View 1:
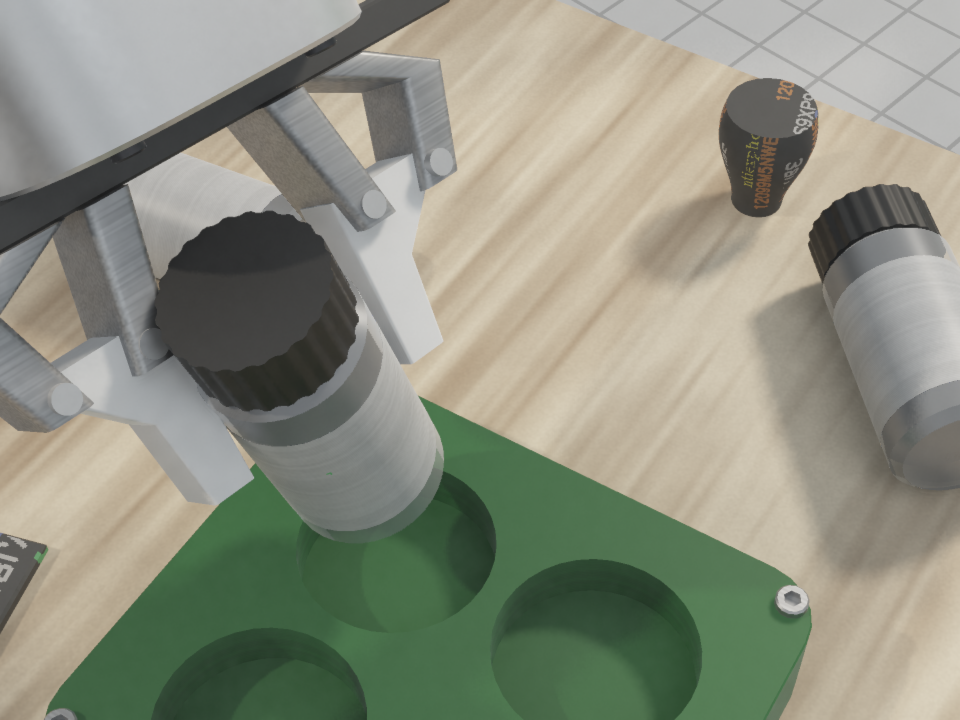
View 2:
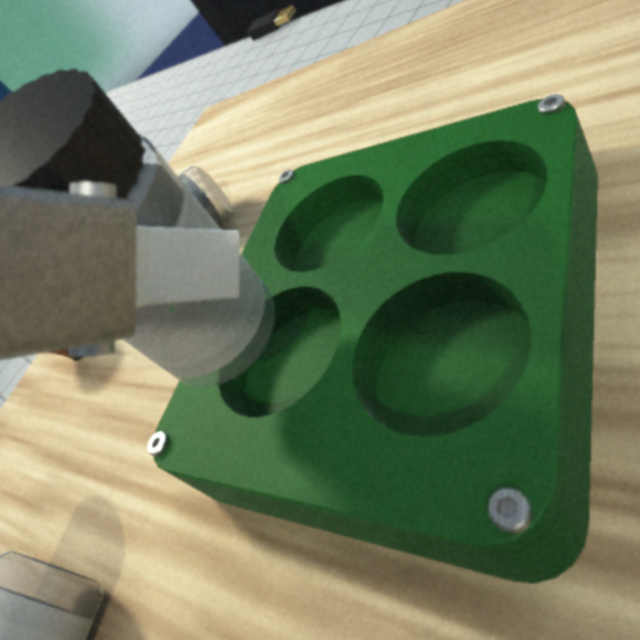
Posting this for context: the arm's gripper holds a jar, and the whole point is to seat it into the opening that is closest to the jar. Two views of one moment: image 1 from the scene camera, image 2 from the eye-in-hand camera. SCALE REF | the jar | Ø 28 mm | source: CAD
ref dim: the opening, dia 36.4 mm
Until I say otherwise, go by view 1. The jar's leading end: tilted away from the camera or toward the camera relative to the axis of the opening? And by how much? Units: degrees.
away, 8 degrees
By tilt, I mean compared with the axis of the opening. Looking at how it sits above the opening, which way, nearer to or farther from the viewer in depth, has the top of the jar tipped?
Toward the viewer
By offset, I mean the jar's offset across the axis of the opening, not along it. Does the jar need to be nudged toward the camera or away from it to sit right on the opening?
Toward it
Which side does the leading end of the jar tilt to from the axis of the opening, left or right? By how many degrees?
right, 13 degrees
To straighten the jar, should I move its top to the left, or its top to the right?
Top to the right
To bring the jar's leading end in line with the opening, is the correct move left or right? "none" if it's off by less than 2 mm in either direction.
right
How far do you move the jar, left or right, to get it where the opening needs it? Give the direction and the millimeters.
3.2 mm right
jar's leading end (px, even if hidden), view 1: [369, 473]
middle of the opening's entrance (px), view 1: [396, 544]
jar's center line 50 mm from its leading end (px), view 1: [271, 330]
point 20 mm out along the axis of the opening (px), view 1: [388, 480]
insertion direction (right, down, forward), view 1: [0.02, 0.64, 0.77]
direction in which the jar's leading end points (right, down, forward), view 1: [0.23, 0.48, 0.85]
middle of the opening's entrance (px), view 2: [276, 346]
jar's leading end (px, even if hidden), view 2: [221, 330]
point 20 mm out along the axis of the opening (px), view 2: [225, 300]
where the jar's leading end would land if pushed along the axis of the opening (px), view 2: [264, 366]
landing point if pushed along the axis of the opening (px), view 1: [376, 525]
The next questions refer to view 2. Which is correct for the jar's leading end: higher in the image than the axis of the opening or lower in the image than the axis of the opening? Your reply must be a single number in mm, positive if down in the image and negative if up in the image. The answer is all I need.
+5.6
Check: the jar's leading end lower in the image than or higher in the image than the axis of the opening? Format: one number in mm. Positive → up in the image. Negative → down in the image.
-5.6
